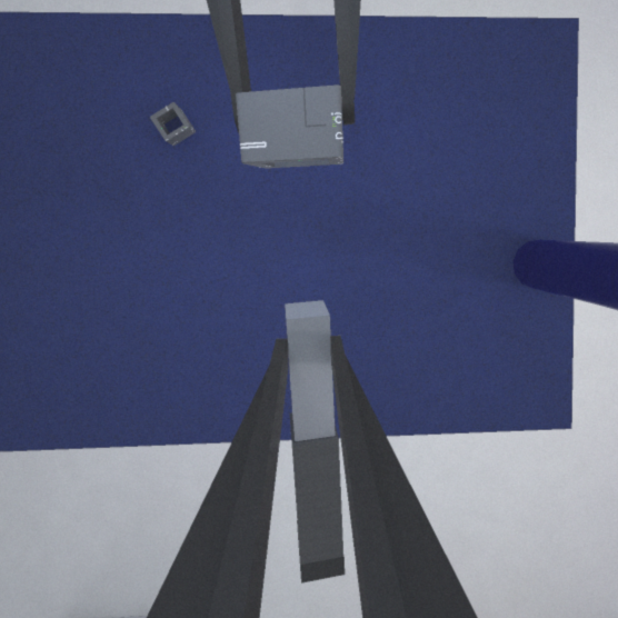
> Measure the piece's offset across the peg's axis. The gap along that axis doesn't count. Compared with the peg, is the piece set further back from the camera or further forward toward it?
Further forward

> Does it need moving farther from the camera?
Yes.

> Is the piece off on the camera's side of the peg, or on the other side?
the camera's side
